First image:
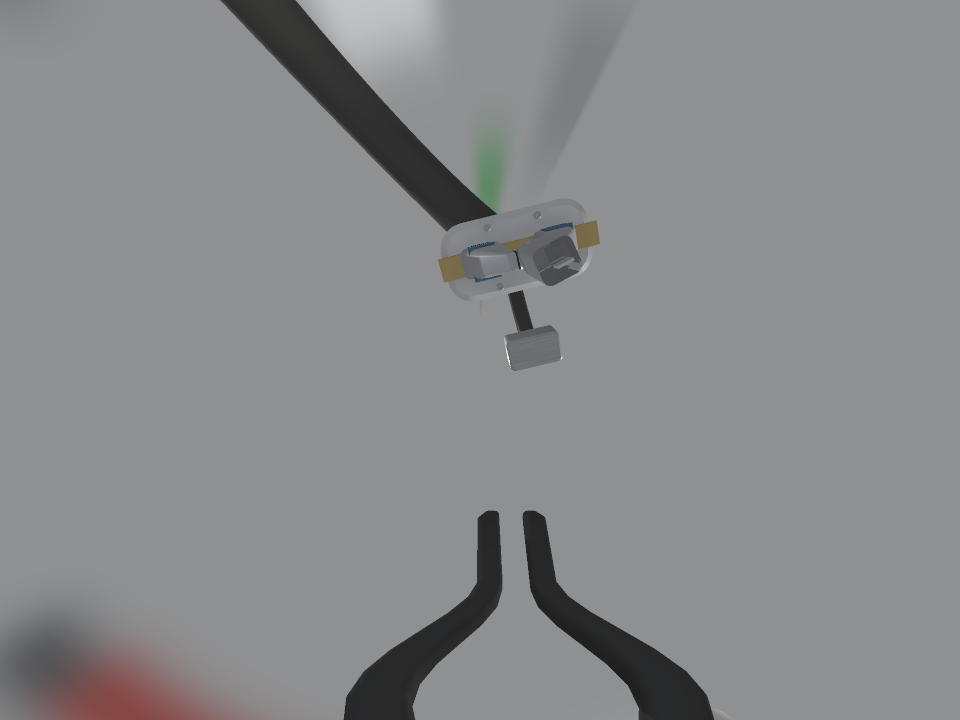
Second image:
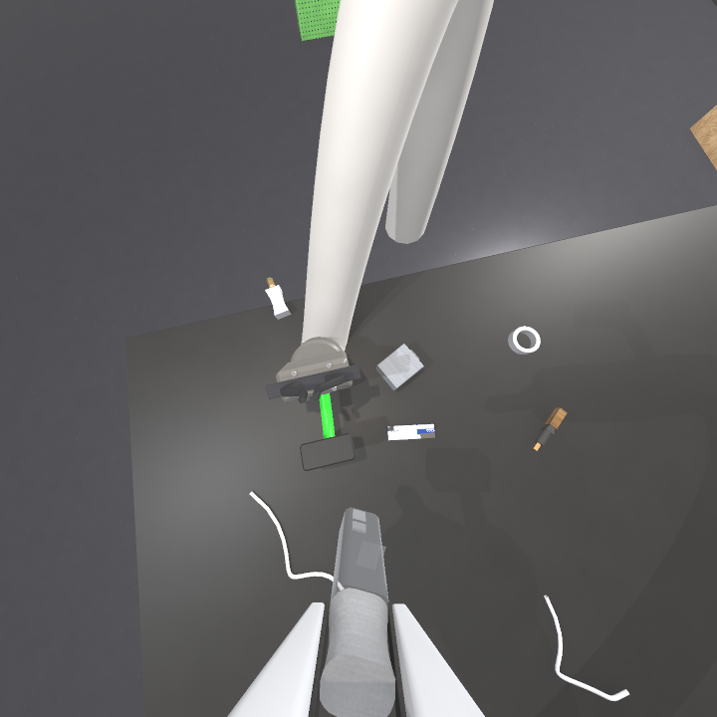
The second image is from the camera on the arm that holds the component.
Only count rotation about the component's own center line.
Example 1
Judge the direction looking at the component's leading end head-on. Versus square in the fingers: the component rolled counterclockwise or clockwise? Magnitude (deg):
15° counterclockwise
